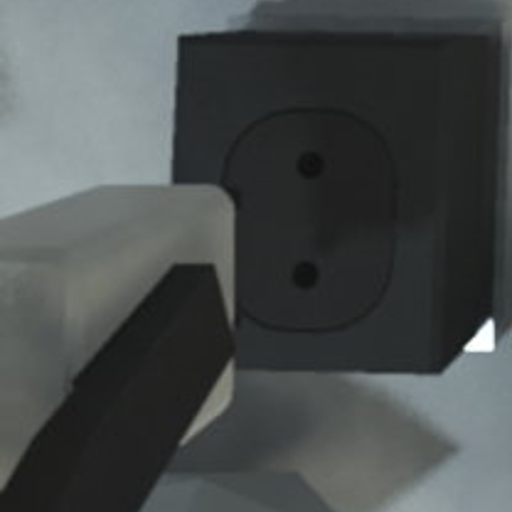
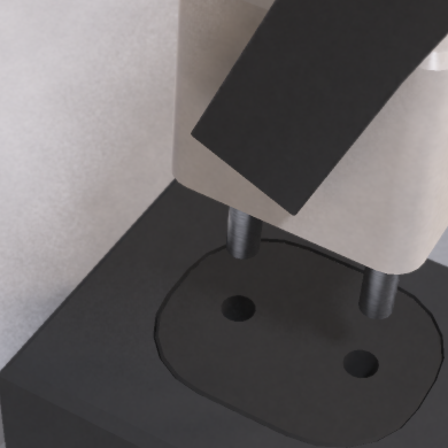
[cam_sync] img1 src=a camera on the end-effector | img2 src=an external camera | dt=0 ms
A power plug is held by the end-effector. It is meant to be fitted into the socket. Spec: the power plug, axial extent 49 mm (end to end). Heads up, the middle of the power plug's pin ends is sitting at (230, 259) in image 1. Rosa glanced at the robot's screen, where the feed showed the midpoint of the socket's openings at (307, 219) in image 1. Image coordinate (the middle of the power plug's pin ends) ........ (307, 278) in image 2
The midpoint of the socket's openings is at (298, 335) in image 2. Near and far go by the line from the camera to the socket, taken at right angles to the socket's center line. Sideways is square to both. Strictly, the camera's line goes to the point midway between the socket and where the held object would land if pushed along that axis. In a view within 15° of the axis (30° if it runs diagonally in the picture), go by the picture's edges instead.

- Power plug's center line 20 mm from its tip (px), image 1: (147, 305)
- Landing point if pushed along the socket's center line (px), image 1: (284, 233)
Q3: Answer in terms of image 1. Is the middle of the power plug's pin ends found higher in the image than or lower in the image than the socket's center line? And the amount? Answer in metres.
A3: 0.0005 m lower
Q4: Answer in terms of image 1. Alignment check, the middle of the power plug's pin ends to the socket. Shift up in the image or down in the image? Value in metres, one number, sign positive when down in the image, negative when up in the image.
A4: -0.0005
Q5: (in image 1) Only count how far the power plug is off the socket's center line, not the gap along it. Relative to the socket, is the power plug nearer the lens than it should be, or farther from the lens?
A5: Farther
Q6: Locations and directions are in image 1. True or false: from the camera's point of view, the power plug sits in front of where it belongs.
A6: False
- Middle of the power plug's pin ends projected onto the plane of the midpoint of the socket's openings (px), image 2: (301, 362)
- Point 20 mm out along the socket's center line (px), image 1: (241, 250)
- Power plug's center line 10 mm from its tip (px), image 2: (315, 222)
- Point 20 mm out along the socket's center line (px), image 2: (306, 232)
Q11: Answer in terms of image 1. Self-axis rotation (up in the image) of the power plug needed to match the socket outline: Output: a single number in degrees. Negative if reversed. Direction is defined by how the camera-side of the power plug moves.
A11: -1
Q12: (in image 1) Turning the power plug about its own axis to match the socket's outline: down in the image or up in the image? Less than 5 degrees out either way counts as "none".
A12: none
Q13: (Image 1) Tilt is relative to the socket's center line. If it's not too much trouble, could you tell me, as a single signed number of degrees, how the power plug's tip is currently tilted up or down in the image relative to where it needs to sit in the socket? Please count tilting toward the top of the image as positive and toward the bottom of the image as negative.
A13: +2°
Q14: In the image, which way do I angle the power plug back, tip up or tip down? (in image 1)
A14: Tip down
